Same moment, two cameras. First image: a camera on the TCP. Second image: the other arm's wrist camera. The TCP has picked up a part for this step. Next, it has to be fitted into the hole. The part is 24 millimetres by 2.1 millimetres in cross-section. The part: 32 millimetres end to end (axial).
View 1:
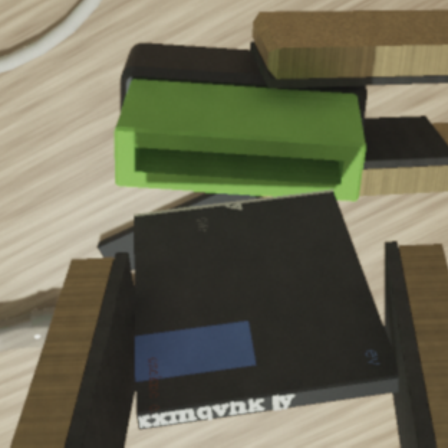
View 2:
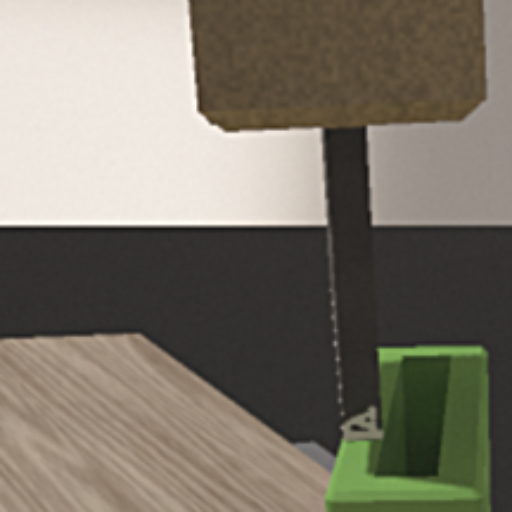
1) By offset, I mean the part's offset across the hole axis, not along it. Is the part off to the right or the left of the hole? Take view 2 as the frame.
It's off to the left.

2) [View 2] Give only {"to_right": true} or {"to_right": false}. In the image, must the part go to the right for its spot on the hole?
{"to_right": true}

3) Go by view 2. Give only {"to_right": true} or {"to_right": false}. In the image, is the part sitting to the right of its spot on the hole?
{"to_right": false}

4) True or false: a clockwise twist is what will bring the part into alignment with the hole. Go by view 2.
True

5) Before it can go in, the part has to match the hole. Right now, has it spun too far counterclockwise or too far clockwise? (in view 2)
counterclockwise

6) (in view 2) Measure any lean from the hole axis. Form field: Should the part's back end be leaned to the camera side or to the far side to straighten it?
The back end should be leaned 8.3° to the far side.

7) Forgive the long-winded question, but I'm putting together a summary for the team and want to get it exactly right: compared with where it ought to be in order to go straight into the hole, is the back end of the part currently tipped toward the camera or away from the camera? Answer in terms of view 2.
Toward

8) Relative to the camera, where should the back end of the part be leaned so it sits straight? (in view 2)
Away from the camera
